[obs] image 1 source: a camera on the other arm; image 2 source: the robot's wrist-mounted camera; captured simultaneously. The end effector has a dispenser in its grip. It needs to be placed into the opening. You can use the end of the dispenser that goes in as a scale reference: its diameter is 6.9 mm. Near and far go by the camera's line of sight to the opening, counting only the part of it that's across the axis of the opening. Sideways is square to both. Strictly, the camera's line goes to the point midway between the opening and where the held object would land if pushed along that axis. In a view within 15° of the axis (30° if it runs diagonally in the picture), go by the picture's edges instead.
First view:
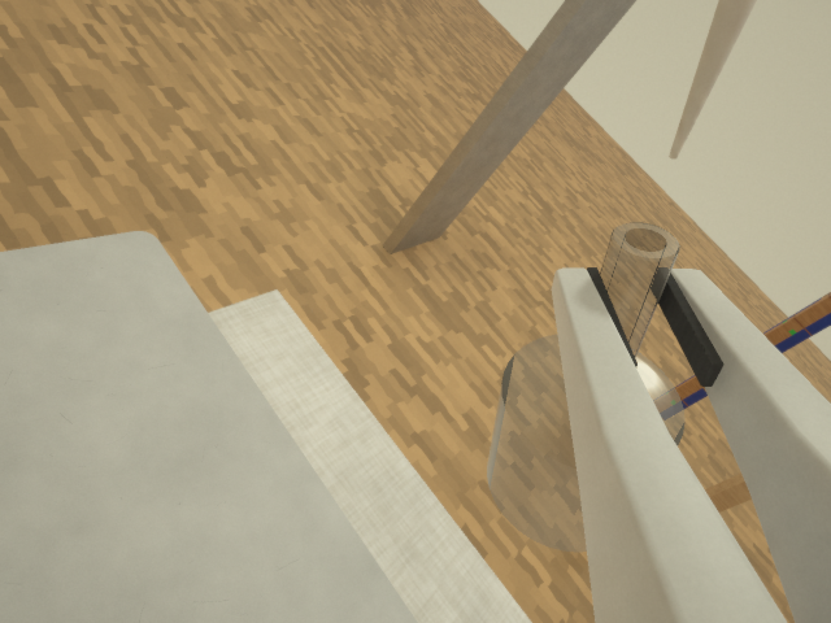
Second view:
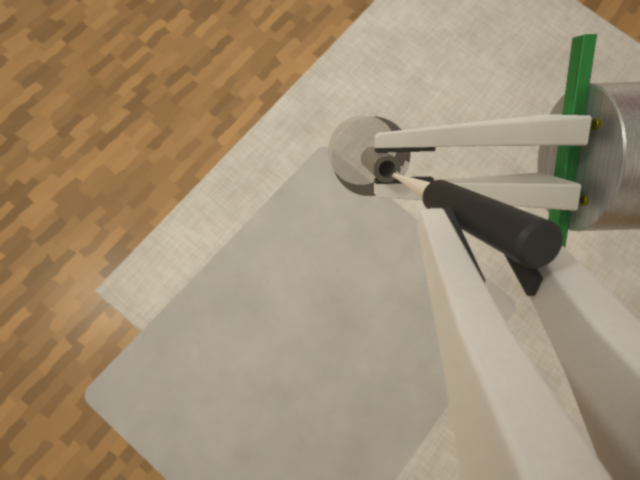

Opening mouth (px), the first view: [645, 239]
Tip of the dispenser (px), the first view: [673, 156]
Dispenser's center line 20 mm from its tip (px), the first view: [723, 35]
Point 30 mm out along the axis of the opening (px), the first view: [702, 79]
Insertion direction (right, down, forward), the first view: [-0.01, 0.74, 0.68]
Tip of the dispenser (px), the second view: [394, 175]
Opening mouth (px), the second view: [387, 169]
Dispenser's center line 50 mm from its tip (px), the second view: [446, 200]
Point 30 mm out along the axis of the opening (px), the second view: [401, 179]
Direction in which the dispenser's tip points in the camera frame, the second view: [-0.15, -0.29, 0.94]
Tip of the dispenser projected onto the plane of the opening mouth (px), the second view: [387, 169]
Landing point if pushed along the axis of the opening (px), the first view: [644, 239]
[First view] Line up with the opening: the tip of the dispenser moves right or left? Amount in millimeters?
0 mm
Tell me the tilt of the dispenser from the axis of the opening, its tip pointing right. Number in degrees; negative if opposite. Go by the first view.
-3
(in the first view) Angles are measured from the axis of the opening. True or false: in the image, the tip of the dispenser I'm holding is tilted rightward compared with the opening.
False
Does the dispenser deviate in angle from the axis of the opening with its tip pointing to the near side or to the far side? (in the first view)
Far side
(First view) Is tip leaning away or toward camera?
away
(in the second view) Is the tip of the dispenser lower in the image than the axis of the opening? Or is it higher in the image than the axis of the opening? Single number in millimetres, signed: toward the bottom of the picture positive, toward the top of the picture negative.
0
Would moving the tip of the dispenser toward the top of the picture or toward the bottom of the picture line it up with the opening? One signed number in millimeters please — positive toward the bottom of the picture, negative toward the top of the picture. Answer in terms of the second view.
0
